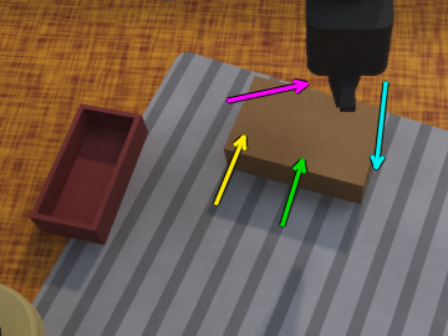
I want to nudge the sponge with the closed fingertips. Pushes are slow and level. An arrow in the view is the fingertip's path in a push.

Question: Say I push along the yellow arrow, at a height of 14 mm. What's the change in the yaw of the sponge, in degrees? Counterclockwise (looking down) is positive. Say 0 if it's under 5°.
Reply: -22
